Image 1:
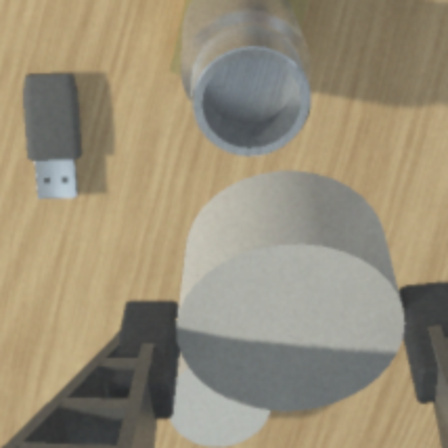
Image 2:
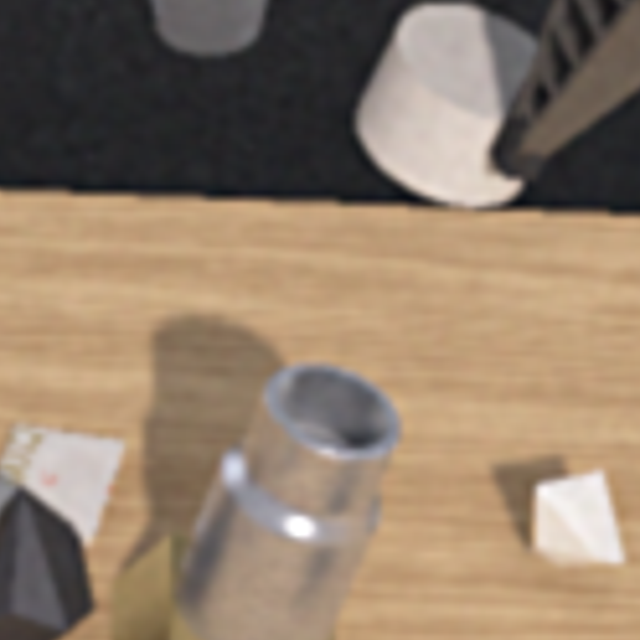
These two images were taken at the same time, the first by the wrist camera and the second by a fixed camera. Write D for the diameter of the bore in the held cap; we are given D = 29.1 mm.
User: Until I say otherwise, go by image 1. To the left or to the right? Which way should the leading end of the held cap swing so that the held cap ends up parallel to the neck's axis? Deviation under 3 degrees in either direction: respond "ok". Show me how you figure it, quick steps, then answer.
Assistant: Leading end at x=286, y=255
10 mm back along its center line: x=288, y=294
If it were straight, that would be at x=293, y=291
The difference has a component of 4.8 px to the left
At about 6.78 px/mm, that's 4.8 / 6.78 = 0.7 mm
Its rear end leans asin(0.7 / 10) = 4° that way, so its leading end points to the right
Final answer: Left

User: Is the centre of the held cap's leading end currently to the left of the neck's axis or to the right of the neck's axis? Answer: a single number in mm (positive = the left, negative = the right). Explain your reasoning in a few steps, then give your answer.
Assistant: Leading end at x=286, y=255, neck at x=251, y=103
Gap along the axis ≈ 61.2 mm
Pushed straight on, it lands at x=258, y=104
Its miss has a component of 6.8 px to the right
Scale that way ≈ 4.43 px/mm
Offset = 6.8 / 4.43 = 1.5 mm
Final answer: -1.5

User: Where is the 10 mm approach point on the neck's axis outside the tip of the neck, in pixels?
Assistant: x=254, y=122

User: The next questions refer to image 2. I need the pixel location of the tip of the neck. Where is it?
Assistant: x=335, y=408

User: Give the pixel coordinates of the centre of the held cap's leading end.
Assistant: x=440, y=146

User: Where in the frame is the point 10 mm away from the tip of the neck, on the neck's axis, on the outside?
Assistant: x=351, y=368

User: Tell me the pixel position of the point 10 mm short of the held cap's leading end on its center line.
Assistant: x=461, y=103

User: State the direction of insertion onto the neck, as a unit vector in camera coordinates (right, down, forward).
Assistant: [-0.26, 0.71, 0.66]

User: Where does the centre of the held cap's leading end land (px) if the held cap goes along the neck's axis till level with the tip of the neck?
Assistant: x=334, y=403
